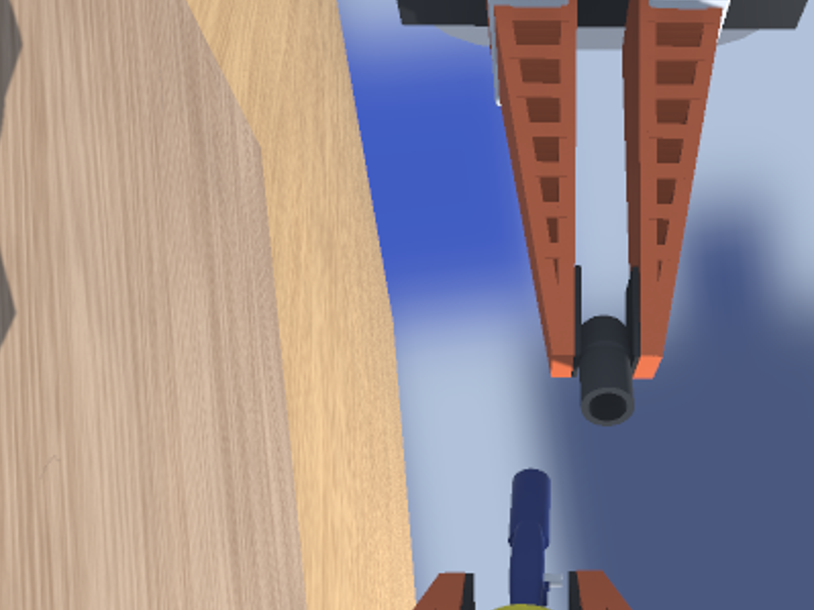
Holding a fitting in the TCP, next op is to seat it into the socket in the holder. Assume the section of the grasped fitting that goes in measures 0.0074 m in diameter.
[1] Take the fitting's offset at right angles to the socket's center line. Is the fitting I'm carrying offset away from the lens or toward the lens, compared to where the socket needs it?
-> It's offset away from the lens.

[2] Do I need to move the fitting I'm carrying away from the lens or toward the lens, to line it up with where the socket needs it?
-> I need to move it toward the lens.

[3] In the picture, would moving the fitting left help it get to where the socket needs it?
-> No

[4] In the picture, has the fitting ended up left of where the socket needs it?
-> Yes
